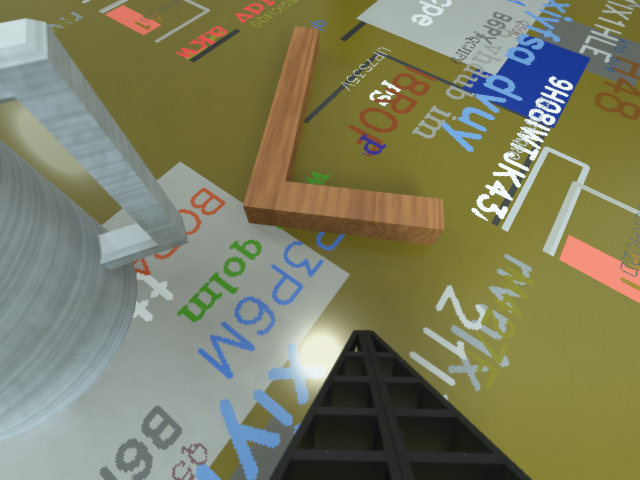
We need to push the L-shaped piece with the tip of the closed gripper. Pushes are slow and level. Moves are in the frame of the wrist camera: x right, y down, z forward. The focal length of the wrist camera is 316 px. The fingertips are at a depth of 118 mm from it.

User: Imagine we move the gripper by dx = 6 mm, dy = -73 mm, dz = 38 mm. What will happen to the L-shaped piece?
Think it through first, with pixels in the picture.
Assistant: The push goes from (362, 336) to (364, 164).
In the picture, it goes mostly up.
The center of mass is at (310, 142).
The push's line passes right of the center of mass.
Pushing up, right of the center of mass, turns it counterclockwise.
Answer: It slides, and turns counterclockwise by about 15° (seen from above).
